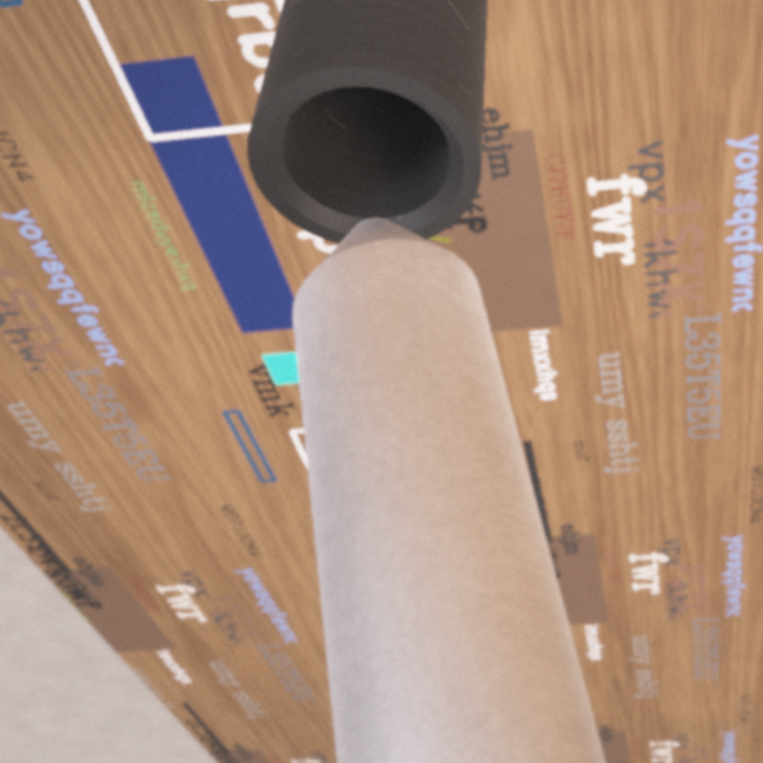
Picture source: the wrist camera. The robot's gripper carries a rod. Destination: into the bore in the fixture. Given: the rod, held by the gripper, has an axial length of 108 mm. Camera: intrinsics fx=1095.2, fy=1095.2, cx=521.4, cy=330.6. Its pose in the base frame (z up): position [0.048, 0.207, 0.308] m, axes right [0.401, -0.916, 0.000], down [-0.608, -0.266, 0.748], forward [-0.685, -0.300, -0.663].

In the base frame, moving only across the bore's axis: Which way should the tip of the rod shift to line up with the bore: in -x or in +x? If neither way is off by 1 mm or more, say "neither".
-x
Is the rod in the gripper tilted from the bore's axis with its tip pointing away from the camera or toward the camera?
away
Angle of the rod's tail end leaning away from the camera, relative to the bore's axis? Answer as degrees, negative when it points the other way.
-3.5
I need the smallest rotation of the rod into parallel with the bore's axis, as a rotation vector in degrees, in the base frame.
[-11, -6, 0]
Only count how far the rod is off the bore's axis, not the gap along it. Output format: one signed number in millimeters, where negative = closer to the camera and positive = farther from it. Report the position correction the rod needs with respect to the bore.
5.3
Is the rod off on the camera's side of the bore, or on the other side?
the camera's side
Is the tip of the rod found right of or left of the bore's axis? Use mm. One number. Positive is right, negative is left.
2.5
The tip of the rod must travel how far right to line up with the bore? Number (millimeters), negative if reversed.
-2.5
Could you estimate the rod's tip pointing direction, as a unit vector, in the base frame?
[-0.10, 0.19, -0.98]
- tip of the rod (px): (374,235)
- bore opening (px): (365,165)
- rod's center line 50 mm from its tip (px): (435,568)
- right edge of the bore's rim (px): (449,178)
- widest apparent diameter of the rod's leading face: 46 px
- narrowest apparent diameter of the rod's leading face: 34 px
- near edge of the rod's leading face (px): (376,217)
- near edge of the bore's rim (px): (374,96)
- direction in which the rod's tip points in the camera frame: [-0.21, -0.72, 0.66]
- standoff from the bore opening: 19.7 mm
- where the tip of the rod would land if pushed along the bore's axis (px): (386,139)
